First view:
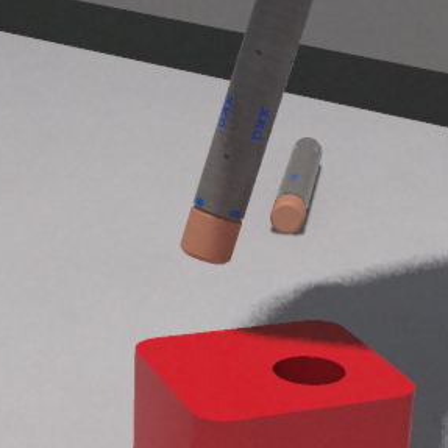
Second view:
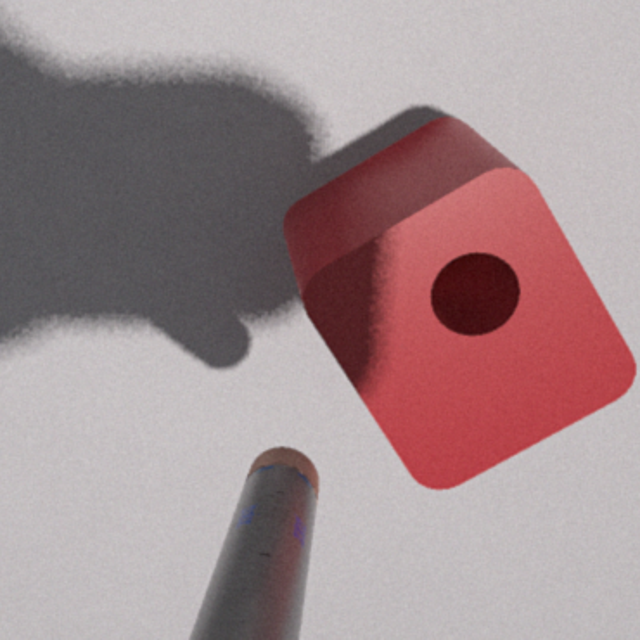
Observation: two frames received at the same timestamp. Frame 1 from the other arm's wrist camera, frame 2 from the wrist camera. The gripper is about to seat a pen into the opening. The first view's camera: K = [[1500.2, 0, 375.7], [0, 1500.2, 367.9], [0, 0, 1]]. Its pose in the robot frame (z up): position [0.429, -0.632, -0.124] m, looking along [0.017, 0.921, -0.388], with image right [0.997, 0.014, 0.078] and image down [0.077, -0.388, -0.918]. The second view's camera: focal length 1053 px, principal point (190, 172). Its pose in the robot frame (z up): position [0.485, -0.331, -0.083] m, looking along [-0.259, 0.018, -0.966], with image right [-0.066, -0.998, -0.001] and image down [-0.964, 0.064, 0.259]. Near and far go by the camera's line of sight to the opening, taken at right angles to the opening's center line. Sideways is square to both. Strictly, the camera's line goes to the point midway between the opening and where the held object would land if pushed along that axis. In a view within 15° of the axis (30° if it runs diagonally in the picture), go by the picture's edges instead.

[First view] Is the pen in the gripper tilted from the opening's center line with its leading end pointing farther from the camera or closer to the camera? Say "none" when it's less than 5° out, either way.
Closer
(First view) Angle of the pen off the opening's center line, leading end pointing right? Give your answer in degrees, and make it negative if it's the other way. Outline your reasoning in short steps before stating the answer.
Leading end at (203, 256)
50 mm back along its center line: (277, 20)
If it were straight, that would be at (212, 10)
The difference has a component of 65.3 px right
At about 5.15 px/mm, that's 65.3 / 5.15 = 12.7 mm
Its back end leans asin(12.7 / 50) = 15° that way, so its leading end points left
Answer: -15
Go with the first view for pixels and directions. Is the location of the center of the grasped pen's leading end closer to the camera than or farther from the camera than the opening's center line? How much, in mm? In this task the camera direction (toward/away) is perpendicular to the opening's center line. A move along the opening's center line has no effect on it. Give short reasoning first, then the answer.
The first view: leading end at (203, 256), opening at (309, 370)
The second view: leading end at (283, 480), opening at (475, 294)
Let g be the gap along the axis, d the offset away from the first view's camera, and s the offset to the right in the first view
s ≈ -21.8 mm
In the first view it looks 21.8 mm out along the axis: 0.92 g + 0.39 d + 0.02 s = 21.8
In the second view it looks -39.4 mm across the axis (right is positive): -0.88 d + 0.47 s = -39.4
Solving: g = 10.1 mm, d = 33.1 mm
Answer: Farther, 33.1 mm
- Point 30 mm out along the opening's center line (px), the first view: (319, 218)
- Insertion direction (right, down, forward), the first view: [-0.08, 0.92, 0.39]
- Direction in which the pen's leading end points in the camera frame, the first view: [-0.32, 0.92, 0.23]
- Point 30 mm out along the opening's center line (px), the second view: (536, 382)
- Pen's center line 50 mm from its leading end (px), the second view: (248, 628)
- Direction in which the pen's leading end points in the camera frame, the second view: [0.16, -0.02, 0.99]
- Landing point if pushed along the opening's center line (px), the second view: (278, 446)
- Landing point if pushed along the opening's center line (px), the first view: (202, 302)
